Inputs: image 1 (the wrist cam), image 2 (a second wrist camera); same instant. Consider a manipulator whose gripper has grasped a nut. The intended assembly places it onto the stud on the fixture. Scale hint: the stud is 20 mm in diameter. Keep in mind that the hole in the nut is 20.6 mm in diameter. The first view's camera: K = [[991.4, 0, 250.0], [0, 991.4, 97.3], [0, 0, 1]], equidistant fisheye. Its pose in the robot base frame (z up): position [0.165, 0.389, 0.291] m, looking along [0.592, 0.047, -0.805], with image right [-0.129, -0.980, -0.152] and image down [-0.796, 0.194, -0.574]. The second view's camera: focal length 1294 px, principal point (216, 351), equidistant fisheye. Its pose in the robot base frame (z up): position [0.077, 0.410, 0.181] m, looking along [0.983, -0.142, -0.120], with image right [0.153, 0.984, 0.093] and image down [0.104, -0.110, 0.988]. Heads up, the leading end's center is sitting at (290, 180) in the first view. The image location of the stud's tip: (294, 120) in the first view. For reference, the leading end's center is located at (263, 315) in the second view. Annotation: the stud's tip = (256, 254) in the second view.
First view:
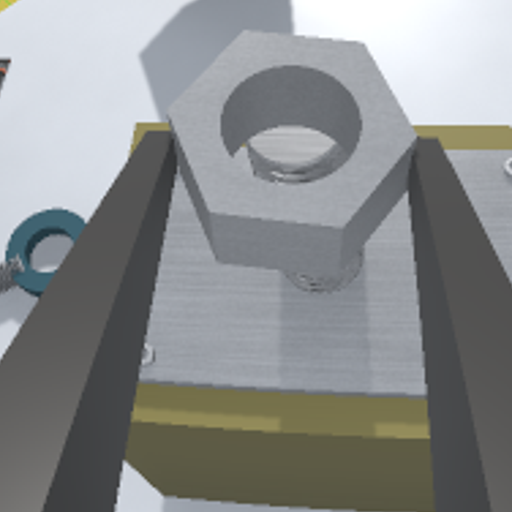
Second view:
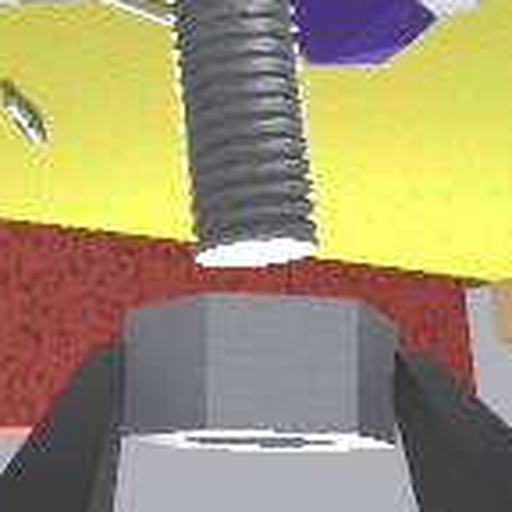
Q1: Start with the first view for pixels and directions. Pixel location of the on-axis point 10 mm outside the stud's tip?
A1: (287, 88)
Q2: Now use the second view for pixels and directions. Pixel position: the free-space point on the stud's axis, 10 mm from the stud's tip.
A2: (262, 319)
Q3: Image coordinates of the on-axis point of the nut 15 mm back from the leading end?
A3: (260, 426)
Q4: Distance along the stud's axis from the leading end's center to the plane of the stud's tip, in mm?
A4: 12 mm
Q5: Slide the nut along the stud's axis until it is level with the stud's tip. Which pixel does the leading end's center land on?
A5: (254, 226)
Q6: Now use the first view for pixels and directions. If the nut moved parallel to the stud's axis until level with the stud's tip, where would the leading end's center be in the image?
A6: (299, 216)
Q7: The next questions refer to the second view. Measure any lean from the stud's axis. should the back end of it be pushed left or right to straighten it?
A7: right
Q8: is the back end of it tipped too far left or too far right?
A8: left
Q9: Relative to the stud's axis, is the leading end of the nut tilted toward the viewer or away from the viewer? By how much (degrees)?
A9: away, 1°
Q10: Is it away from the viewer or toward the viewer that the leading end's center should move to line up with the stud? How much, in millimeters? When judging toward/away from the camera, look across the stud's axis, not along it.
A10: away, 20 mm
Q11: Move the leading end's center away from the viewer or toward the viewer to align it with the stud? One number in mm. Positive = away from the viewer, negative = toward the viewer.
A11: 20
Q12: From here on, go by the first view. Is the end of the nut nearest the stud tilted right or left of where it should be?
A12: left
